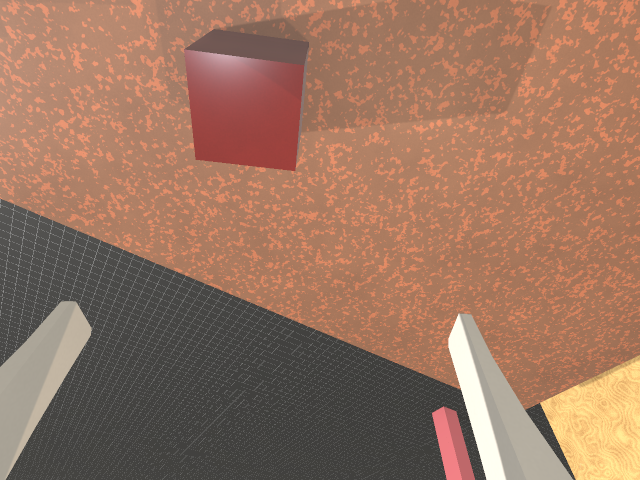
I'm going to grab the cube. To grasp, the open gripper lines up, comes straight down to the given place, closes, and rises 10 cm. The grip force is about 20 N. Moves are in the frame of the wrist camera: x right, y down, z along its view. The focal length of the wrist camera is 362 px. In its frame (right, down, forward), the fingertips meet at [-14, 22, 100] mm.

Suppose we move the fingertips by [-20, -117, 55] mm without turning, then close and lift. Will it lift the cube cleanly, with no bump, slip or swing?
No.

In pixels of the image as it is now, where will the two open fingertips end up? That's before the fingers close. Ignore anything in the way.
[120, 15] and [358, 23]

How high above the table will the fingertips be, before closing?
31 mm
